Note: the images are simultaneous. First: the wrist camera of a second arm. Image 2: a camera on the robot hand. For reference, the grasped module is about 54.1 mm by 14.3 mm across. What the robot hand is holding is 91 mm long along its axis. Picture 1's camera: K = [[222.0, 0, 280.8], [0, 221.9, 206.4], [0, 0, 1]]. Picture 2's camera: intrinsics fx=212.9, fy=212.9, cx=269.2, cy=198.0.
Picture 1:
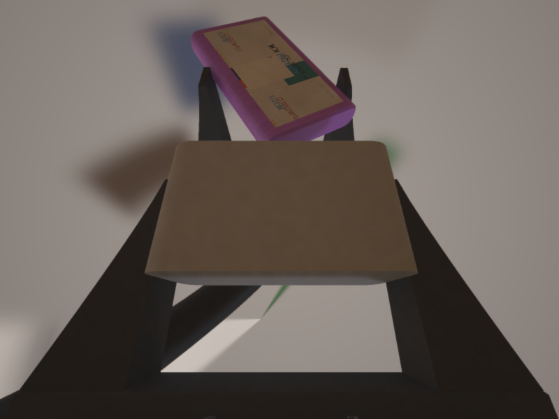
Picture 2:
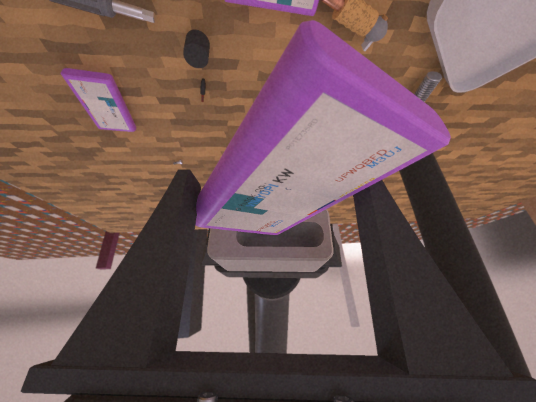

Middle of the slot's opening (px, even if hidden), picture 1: (267, 171)
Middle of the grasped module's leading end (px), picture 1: (314, 131)
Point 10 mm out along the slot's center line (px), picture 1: (267, 153)
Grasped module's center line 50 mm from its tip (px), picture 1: (264, 72)
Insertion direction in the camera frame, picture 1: [0.00, 0.91, -0.42]
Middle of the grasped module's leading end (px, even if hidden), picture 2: (240, 220)
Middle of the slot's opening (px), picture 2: (279, 233)
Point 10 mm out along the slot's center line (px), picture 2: (280, 228)
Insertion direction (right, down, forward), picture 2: [0.02, 0.46, 0.89]
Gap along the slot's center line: 23.3 mm
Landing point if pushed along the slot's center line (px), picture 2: (245, 233)
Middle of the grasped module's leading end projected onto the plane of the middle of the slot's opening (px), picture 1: (317, 171)
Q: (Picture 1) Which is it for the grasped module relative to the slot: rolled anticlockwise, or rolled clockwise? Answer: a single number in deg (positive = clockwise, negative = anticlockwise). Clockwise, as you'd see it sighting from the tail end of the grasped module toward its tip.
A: -5
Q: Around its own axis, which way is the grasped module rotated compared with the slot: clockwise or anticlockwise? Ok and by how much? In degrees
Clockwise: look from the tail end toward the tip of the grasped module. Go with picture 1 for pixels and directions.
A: Anticlockwise, 5 deg
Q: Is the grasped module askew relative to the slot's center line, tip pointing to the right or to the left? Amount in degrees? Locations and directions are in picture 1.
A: Right, 31 deg
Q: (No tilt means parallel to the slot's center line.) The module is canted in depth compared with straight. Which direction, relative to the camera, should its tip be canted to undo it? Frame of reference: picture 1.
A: Toward the camera
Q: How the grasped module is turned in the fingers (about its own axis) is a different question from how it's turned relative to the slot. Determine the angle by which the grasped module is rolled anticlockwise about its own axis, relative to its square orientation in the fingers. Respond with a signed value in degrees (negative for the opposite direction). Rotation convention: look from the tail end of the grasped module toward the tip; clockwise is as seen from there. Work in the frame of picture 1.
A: 6
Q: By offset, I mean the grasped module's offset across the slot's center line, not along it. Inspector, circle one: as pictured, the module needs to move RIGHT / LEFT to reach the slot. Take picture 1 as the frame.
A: Left
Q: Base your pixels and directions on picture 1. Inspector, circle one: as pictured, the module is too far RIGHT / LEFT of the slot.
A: Right
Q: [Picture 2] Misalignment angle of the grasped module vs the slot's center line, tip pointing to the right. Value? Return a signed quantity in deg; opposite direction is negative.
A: -31
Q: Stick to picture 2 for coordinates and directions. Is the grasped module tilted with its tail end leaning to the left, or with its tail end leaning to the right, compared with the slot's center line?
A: Right
